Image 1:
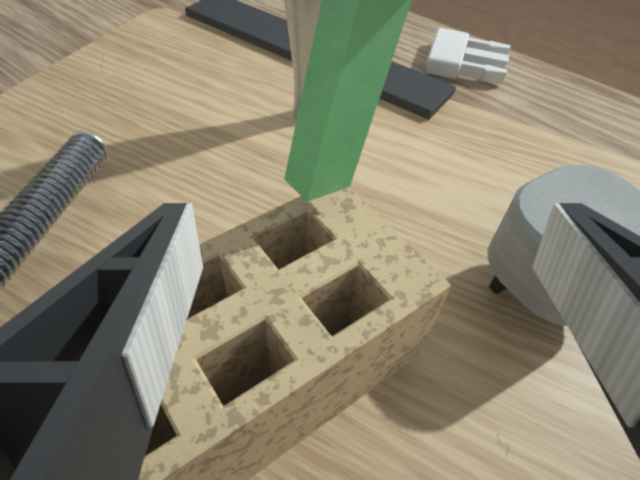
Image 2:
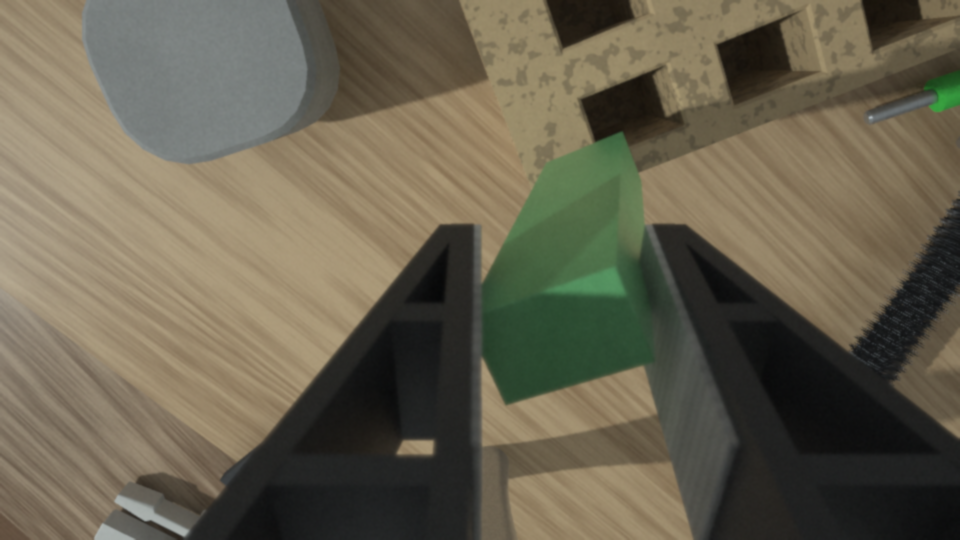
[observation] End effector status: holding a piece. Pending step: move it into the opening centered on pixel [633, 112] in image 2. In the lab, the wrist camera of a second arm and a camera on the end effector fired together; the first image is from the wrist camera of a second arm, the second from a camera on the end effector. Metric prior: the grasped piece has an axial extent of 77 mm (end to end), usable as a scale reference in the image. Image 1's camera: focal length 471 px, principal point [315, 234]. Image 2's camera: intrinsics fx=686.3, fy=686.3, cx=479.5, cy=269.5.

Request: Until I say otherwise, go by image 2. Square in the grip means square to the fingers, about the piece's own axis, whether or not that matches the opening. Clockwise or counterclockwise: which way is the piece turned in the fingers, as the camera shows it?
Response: counterclockwise
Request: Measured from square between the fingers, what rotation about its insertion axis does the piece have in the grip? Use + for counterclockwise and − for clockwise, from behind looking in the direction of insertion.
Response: 25°
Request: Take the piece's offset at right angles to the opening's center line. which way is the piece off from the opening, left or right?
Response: left
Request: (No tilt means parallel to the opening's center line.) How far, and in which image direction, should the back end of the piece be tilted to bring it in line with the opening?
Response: 11° to the right
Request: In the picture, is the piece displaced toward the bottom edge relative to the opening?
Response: Yes
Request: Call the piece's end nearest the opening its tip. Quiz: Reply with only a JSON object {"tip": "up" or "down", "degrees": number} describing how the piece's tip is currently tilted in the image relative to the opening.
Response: {"tip": "up", "degrees": 4}
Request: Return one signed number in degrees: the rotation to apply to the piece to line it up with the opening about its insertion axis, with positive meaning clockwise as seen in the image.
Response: 2
